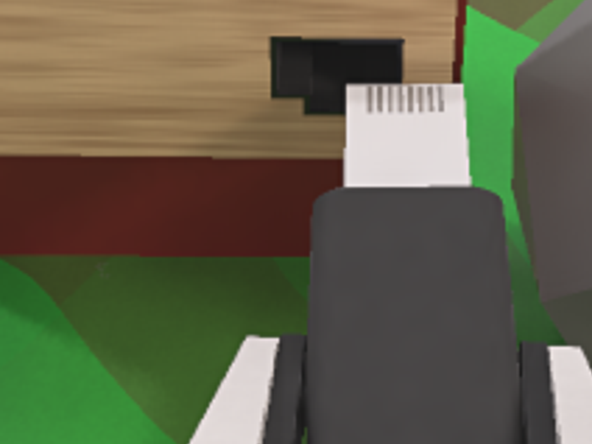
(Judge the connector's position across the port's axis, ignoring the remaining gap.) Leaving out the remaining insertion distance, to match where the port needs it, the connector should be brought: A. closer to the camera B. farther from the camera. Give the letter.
A

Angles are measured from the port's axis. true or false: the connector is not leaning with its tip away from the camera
true

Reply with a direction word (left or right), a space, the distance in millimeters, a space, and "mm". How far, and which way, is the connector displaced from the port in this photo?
right 6.9 mm

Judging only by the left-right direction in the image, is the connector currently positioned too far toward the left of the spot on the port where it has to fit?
No
